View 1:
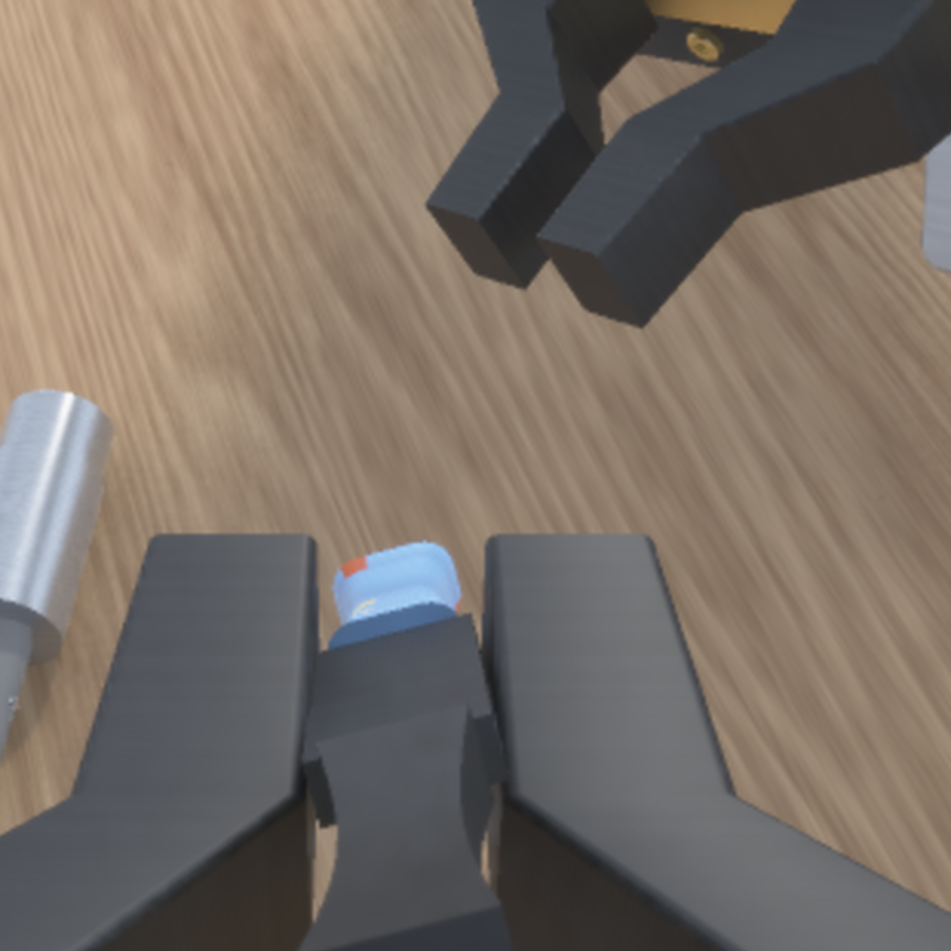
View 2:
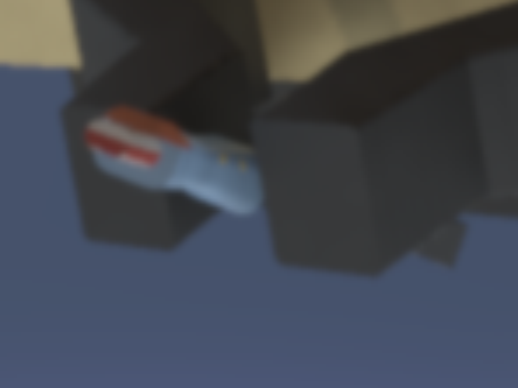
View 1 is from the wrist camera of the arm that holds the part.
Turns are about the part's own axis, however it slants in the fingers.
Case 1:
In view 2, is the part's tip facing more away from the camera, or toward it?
toward
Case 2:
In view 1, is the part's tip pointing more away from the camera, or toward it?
away
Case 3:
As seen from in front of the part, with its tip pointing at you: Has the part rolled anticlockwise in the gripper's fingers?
no
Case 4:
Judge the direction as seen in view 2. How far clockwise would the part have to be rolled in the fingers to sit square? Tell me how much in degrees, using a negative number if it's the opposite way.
-14.9
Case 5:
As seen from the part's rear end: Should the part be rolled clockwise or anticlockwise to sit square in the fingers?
clockwise
